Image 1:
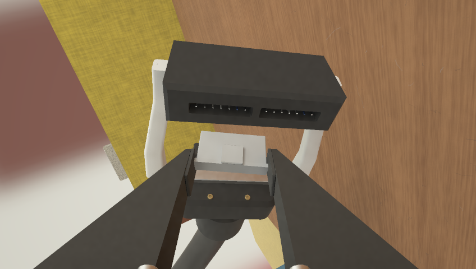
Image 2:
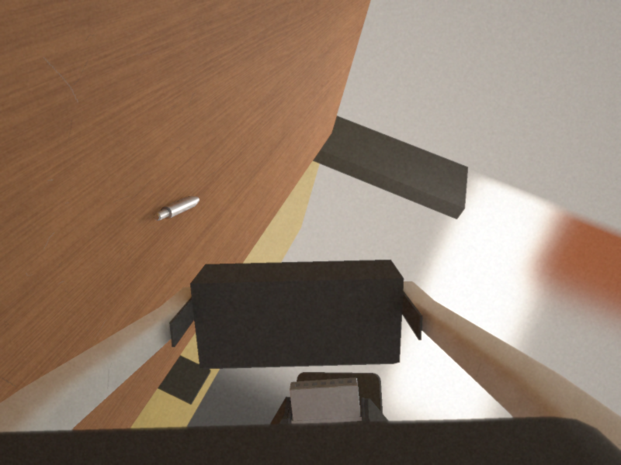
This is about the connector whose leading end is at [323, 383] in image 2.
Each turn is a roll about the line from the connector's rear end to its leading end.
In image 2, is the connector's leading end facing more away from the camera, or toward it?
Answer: Toward
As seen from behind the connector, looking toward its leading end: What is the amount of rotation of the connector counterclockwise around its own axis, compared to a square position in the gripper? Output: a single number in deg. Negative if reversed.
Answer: -5.1
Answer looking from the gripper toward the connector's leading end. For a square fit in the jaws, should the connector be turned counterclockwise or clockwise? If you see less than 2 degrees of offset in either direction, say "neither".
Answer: Counterclockwise
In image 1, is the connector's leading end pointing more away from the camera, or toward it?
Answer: Away
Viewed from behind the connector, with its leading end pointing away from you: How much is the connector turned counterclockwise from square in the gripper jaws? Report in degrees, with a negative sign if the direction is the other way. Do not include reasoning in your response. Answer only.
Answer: -5.1
